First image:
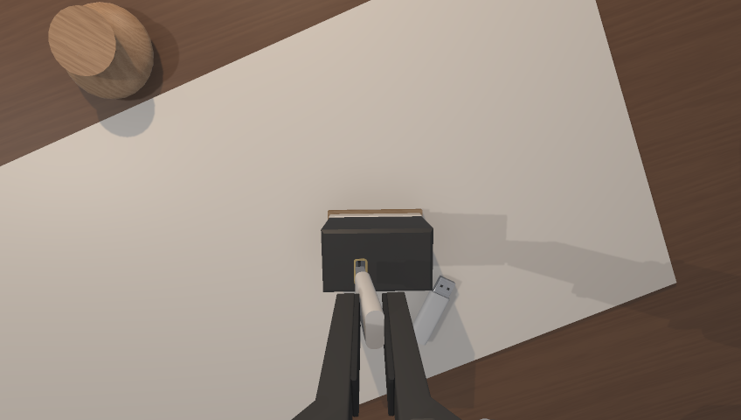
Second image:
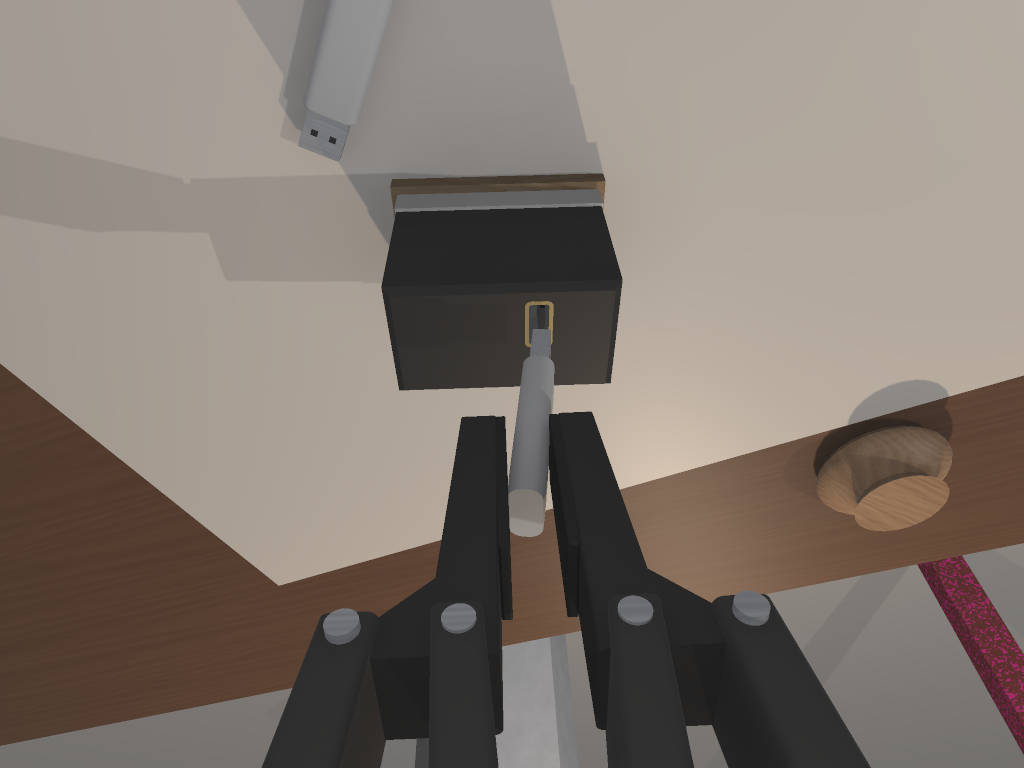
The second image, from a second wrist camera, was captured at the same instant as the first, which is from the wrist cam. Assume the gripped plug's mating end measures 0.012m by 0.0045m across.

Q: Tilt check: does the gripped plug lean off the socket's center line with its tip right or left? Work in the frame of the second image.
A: right

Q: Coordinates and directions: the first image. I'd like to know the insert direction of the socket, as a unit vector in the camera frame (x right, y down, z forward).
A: [-0.01, -0.14, 0.99]

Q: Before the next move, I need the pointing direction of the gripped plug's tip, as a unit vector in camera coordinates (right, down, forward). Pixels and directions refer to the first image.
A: [-0.14, -0.15, 0.98]

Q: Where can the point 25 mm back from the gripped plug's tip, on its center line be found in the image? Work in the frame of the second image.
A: (535, 417)

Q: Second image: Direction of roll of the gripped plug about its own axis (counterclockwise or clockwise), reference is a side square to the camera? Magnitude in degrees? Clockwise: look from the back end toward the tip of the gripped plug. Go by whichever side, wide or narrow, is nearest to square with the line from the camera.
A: 4.0 degrees counterclockwise

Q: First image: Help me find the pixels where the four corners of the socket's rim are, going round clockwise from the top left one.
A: (355, 260), (365, 260), (365, 283), (356, 283)

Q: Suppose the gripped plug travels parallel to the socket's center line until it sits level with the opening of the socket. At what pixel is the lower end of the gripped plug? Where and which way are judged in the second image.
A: (539, 325)

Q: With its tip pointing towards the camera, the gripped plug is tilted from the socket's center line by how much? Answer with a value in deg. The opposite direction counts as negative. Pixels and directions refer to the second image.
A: -1.4

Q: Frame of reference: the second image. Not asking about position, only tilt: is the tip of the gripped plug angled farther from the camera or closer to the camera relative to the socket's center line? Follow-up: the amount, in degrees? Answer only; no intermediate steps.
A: 1.4 degrees farther

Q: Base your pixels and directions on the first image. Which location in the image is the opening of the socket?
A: (360, 272)

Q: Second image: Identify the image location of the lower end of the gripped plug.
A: (541, 347)

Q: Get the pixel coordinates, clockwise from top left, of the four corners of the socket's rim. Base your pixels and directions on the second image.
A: (529, 305), (549, 304), (548, 343), (528, 344)

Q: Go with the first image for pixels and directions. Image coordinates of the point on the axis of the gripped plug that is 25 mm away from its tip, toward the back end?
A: (366, 298)

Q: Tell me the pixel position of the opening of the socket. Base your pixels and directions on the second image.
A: (538, 324)

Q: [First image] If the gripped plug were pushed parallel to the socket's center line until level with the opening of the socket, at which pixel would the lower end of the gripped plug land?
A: (360, 271)

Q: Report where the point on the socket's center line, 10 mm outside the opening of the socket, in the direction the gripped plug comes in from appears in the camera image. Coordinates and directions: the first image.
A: (360, 278)

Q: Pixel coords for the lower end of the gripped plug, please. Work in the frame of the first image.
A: (360, 277)
